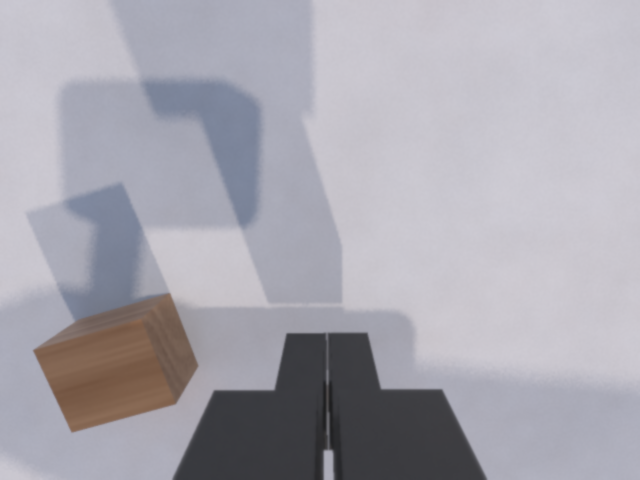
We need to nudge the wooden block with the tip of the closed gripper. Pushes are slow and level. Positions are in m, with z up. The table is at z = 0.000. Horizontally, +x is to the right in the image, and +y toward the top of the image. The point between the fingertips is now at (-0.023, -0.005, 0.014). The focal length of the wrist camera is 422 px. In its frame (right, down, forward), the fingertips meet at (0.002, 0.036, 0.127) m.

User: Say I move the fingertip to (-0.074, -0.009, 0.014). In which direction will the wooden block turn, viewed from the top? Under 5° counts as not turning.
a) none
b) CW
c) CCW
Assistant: b

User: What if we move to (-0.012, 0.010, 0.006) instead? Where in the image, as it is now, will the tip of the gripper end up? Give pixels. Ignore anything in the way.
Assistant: (360, 304)

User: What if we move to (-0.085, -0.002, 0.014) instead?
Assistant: (120, 349)
